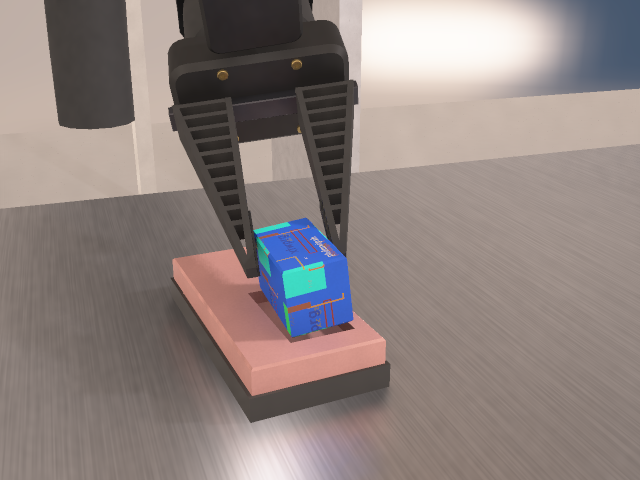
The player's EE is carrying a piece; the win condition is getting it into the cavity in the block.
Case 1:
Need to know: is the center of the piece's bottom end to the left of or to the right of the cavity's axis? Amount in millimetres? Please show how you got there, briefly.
Leading end at [304, 304], cavity at [298, 310]
Gap along the axis ≈ 1.8 mm
Pushed straight in, it lands at [304, 308]
Its miss has a component of 5.8 px right
Scale that way ≈ 2.56 px/mm
Offset = 5.8 / 2.56 = 2.3 mm
=> right, 2.3 mm

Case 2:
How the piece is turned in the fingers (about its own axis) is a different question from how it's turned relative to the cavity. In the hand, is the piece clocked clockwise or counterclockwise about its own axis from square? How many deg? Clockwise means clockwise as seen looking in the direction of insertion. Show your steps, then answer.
Across its leading end, its midline runs from [277, 311] to [330, 297]
Square in the fingers, that would run from [276, 309] to [332, 299]
So it's rolled about 12° counterclockwise
=> counterclockwise, 12°

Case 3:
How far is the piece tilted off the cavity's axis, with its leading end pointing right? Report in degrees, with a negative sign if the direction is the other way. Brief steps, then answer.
Leading end at [304, 304]
20 mm back along its center line: [297, 258]
If it were straight, that would be at [303, 257]
The difference has a component of 6.0 px left
At about 2.63 px/mm, that's 6.0 / 2.63 = 2.3 mm
Its rear end leans asin(2.3 / 20) = 7° that way, so its leading end points right
=> 7

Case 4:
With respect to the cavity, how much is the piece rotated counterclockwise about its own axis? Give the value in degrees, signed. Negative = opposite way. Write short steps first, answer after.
Across its leading end, its midline runs from [277, 311] to [330, 297]
Matched to the cavity, that would run from [278, 313] to [329, 296]
So it's rolled about 5° clockwise
=> -5

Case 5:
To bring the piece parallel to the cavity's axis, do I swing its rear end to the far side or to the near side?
far side

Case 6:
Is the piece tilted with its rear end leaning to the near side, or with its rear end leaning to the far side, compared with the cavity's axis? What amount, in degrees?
near side, 3°

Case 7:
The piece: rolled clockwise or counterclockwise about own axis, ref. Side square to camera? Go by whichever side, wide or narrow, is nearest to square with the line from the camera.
counterclockwise

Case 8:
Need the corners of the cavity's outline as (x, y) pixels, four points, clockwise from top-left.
[247, 293], [305, 282], [355, 328], [290, 343]

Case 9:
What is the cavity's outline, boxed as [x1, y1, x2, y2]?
[247, 282, 355, 343]

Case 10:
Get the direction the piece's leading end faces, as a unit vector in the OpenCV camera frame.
[0.12, 0.91, 0.41]
